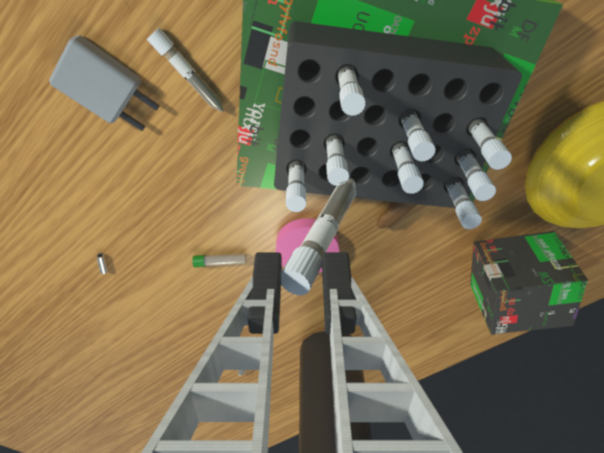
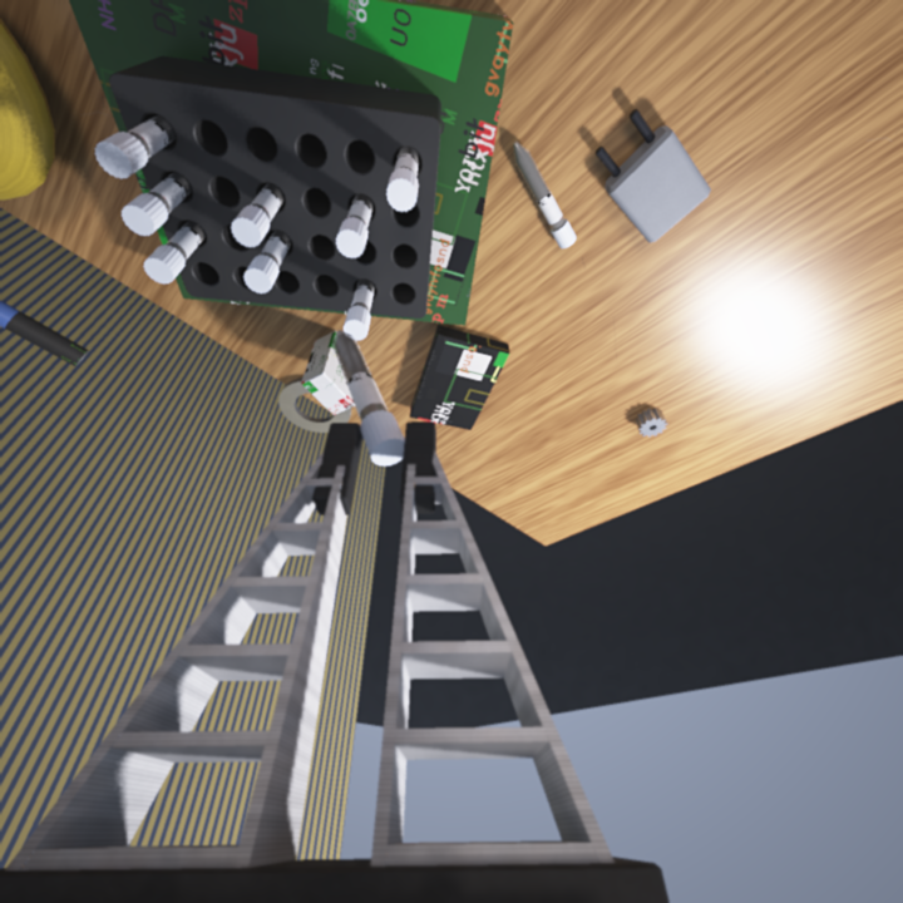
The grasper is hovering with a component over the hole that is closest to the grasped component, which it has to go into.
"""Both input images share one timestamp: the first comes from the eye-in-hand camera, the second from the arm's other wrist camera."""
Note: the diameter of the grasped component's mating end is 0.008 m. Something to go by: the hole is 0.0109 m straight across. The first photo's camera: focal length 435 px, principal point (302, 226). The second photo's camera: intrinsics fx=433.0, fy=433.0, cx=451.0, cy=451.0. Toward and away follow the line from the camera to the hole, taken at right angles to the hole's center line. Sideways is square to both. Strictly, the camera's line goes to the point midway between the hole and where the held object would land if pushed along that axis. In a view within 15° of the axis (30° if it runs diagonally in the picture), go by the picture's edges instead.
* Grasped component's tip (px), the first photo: (351, 181)
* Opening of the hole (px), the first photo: (340, 111)
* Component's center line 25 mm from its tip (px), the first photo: (331, 217)
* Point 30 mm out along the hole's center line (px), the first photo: (344, 139)
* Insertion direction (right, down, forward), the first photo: [0.00, -0.63, 0.78]
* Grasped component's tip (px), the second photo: (339, 332)
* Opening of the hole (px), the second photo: (363, 252)
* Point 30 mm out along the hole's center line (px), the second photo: (354, 286)
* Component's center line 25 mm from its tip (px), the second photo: (357, 375)
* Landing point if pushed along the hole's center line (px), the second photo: (362, 250)
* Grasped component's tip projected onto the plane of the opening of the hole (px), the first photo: (340, 113)
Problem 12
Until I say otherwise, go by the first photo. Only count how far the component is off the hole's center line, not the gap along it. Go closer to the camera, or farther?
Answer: Closer.
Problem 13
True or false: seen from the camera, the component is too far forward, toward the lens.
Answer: False
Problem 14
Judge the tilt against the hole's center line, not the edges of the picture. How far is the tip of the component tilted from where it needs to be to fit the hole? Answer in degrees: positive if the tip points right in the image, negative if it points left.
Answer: +21.2°
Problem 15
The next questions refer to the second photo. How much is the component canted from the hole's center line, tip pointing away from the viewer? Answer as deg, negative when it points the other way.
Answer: 9.2
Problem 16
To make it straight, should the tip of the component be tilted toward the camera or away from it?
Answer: The tip should be tilted 9.2° toward the camera.
